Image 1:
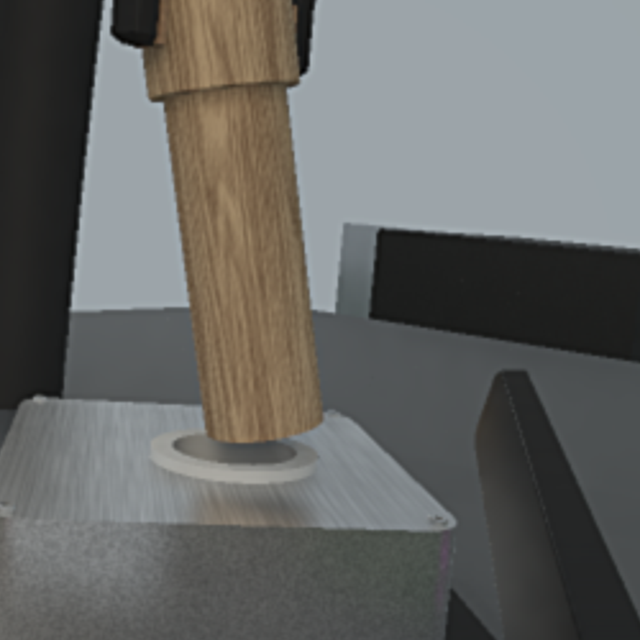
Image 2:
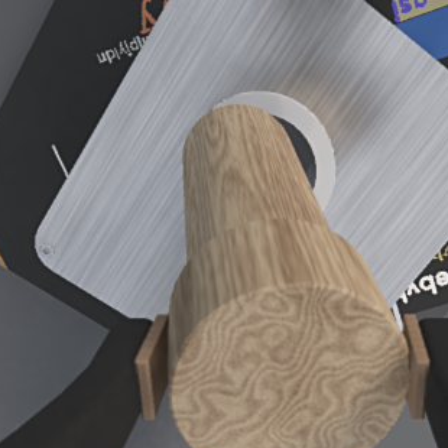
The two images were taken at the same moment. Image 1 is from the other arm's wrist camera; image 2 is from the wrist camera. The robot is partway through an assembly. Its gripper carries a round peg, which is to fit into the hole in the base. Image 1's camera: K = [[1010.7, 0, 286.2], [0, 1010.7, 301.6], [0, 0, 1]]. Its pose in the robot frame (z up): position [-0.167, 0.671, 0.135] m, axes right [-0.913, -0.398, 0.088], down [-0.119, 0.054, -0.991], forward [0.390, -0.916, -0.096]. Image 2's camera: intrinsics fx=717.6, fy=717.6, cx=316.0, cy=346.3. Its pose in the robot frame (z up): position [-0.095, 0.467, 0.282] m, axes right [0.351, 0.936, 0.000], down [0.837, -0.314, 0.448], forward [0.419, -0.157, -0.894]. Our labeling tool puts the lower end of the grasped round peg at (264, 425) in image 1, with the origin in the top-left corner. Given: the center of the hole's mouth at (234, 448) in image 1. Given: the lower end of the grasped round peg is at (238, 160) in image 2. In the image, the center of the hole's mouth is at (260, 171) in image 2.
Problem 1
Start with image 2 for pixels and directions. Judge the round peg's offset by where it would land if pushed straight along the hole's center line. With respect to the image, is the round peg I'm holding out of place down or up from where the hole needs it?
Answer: up

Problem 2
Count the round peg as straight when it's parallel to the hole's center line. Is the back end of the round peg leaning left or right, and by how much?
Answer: Right, 9.7°

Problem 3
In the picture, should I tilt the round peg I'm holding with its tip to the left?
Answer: No

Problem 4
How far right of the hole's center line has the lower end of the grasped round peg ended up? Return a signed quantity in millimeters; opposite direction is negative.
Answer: -5.8

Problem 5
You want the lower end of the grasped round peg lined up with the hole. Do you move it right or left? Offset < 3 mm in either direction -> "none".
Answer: Right

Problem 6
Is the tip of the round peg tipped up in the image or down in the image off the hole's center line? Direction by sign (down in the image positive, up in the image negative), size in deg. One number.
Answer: -6.7

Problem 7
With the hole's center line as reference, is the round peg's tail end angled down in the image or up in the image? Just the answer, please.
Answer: Down
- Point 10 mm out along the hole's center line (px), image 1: (238, 411)
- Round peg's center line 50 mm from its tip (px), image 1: (242, 237)
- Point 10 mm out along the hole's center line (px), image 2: (258, 179)
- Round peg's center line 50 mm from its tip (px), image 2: (255, 233)
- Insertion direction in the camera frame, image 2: [0.00, -0.45, 0.89]
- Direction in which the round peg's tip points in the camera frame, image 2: [-0.17, -0.54, 0.82]
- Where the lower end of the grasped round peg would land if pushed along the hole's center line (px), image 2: (240, 155)
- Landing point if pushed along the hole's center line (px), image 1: (262, 449)
